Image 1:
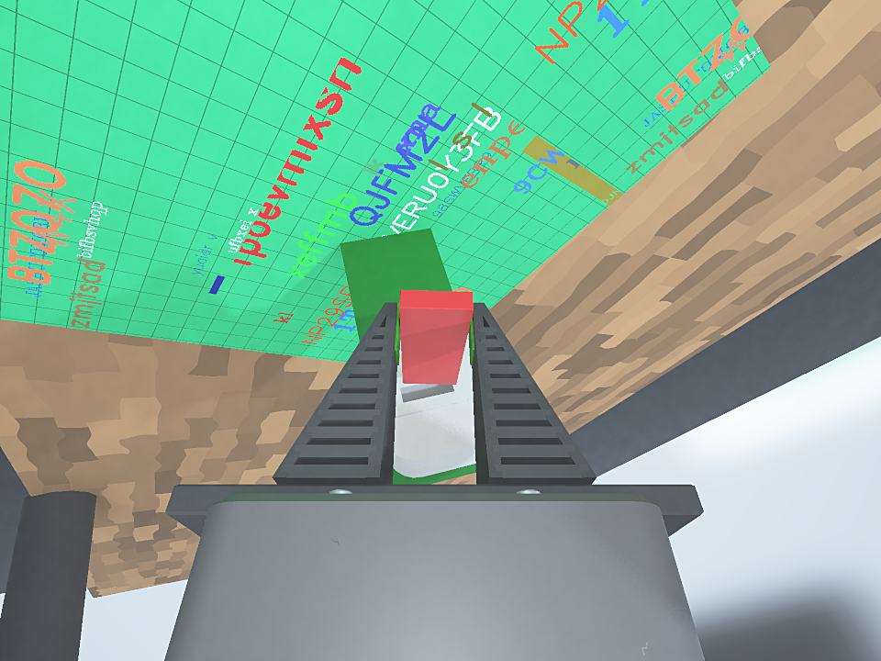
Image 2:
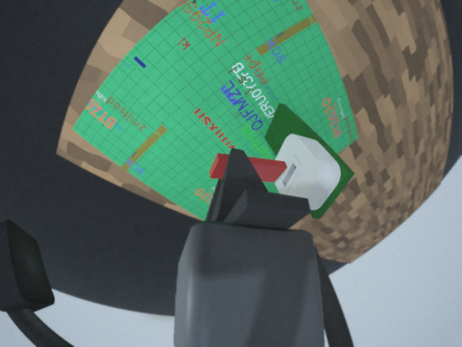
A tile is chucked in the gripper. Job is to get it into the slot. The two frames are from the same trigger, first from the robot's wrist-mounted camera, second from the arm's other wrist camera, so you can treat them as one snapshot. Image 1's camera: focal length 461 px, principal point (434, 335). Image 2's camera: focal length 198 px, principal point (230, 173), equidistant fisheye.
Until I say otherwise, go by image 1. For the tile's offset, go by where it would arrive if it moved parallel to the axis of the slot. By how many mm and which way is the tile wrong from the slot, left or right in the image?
1 mm right
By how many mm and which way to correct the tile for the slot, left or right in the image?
1 mm left
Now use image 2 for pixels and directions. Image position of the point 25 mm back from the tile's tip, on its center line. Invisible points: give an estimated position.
(251, 169)
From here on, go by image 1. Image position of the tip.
(429, 377)
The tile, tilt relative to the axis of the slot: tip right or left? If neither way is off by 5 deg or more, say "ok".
ok
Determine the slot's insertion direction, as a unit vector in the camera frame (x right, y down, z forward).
[-0.03, 0.52, 0.85]
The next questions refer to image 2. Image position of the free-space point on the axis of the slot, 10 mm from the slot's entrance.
(278, 173)
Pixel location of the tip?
(279, 172)
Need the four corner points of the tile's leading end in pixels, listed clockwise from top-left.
(285, 161), (287, 167), (274, 182), (272, 176)
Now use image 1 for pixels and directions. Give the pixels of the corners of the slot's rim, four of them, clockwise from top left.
(399, 388), (450, 377), (454, 391), (403, 402)
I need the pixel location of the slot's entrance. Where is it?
(427, 389)
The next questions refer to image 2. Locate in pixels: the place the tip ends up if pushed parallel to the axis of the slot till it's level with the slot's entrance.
(289, 173)
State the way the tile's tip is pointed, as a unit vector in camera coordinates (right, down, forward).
[0.92, 0.07, 0.37]
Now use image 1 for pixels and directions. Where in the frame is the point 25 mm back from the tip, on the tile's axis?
(432, 346)
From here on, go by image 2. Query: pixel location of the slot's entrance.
(288, 175)
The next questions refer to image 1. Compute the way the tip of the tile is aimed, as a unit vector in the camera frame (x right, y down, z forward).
[-0.05, 0.47, 0.88]
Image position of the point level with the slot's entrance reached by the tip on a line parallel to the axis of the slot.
(429, 387)
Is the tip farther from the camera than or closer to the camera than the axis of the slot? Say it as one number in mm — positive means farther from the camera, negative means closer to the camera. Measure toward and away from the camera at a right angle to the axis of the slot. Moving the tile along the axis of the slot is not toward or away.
1
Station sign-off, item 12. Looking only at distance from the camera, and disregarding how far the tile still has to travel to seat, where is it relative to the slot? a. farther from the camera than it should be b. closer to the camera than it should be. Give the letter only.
a
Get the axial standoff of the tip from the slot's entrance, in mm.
9
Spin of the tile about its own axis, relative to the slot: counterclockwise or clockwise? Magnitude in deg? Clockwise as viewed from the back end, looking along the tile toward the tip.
15 deg clockwise
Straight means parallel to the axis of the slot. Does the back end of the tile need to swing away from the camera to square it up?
Yes
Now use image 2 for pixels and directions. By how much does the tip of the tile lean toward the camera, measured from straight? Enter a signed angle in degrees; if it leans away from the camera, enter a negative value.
-3°
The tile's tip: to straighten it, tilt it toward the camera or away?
Toward, by 3°.
